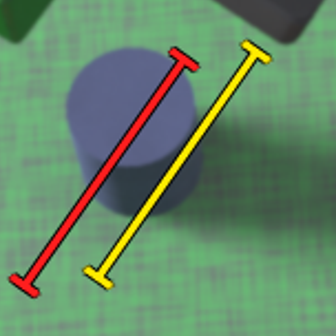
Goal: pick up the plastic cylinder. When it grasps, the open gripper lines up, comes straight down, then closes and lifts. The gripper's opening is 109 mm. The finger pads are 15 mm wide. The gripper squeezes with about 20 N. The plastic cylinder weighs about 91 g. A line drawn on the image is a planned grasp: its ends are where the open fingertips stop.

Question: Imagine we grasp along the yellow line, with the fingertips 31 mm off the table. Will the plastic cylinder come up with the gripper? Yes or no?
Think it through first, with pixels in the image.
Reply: Open fingertips: (98, 277) and (256, 51)
Way in: clear.
The fingers overlap it by 23 mm from their tips.
They meet a corner or a slope.
That's too steep for friction to hold.
Answer: No
